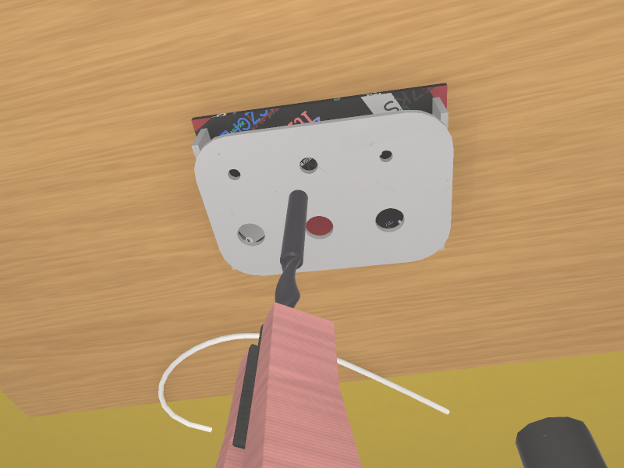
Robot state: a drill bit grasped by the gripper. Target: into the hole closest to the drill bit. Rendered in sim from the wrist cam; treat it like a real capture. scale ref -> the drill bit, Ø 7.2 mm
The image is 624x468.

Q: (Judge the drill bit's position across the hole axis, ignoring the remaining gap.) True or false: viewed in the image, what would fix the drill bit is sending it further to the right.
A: True
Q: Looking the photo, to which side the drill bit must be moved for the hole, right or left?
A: Right
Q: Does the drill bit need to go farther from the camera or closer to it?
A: Farther from the camera, by 3 mm.
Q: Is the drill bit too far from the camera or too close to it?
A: Too close to the camera, by 3 mm.
